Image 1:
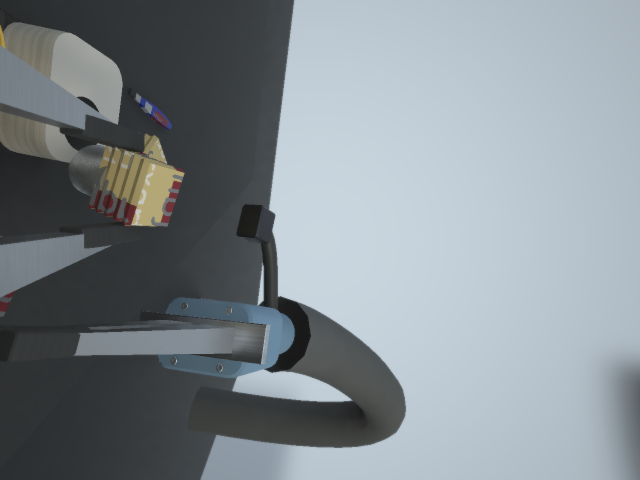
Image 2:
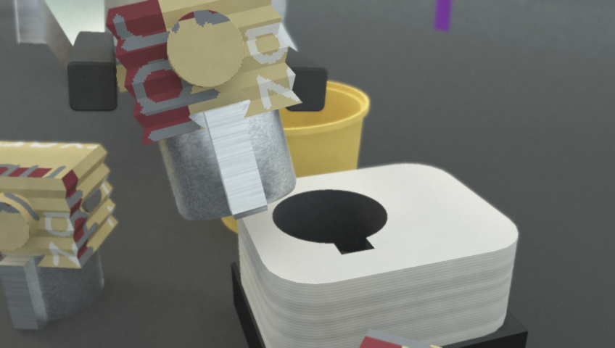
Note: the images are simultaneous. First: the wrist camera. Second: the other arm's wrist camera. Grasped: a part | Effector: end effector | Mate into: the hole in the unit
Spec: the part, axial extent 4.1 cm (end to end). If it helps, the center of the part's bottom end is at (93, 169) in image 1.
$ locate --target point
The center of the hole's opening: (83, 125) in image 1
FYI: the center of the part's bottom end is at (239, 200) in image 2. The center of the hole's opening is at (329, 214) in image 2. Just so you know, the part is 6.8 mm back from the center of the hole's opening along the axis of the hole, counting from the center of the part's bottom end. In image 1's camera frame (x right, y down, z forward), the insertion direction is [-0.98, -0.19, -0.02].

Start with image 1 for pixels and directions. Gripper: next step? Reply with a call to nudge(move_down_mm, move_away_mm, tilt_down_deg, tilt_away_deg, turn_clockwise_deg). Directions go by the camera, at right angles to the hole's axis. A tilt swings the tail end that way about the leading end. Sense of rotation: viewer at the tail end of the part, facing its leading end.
nudge(-20.0, 0.1, -8, 16, -2)
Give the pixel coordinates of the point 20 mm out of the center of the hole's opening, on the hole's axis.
(125, 133)
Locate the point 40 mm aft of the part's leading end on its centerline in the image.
(157, 196)
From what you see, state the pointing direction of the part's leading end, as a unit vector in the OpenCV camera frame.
[-0.90, -0.36, 0.23]
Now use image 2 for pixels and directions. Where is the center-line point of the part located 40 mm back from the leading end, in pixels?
(186, 6)
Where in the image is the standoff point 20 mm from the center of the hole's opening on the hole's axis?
(330, 128)
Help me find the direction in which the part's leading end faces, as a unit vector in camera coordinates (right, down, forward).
[0.24, 0.95, 0.19]
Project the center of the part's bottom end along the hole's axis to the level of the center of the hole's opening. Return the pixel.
(241, 229)
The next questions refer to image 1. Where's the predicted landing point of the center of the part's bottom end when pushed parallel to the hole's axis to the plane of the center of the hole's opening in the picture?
(79, 166)
